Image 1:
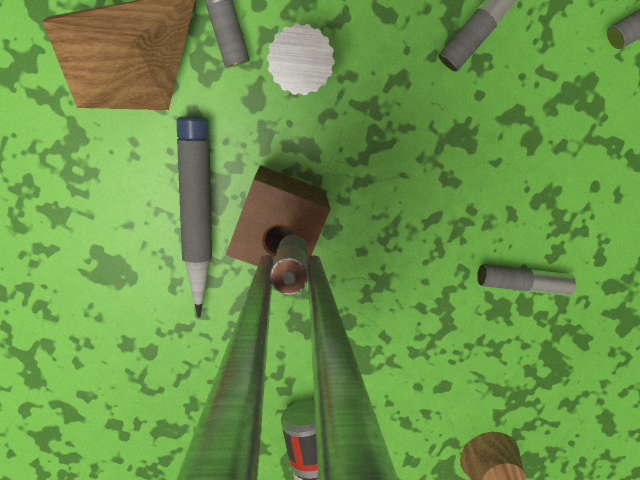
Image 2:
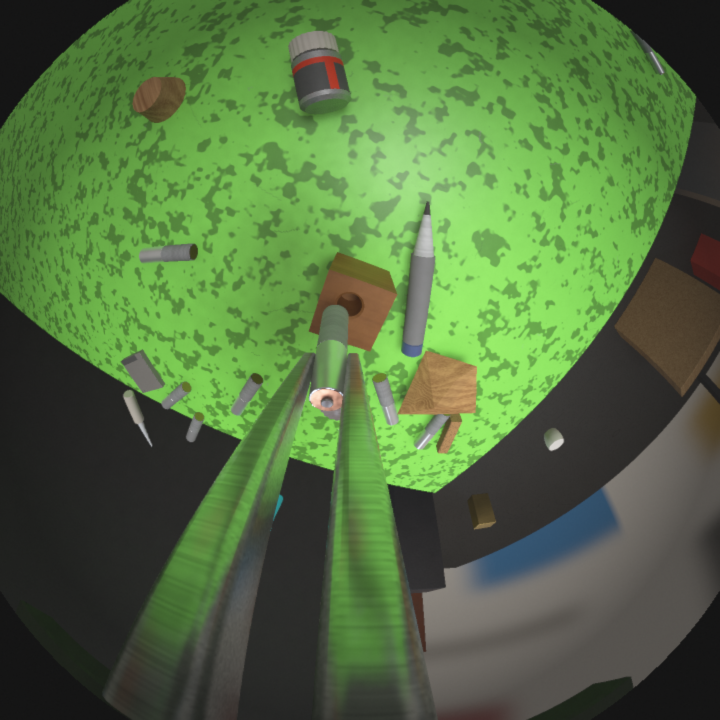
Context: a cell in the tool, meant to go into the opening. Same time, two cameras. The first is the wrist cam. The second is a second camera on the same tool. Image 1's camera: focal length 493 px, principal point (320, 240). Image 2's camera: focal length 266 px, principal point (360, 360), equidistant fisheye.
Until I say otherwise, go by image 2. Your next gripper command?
Tilt the cell's rear end 3° left and 7° towards the camera, pivoting on its leading end. Shift the cell 5.0 mm right and 1.0 mm towards the camera. Then slide it straight in.
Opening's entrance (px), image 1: (279, 240)
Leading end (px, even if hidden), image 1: (293, 248)
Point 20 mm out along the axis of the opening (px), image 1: (278, 257)
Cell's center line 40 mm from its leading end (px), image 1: (289, 273)
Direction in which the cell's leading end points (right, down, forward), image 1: [-0.03, -0.16, 0.99]
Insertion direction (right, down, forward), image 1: [-0.05, -0.28, 0.96]
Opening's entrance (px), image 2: (349, 306)
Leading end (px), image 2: (335, 315)
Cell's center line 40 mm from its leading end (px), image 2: (328, 390)
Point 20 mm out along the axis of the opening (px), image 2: (346, 326)
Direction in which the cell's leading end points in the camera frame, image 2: [-0.02, -0.67, 0.75]
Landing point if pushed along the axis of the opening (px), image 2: (337, 306)
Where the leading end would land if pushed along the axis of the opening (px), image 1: (293, 240)
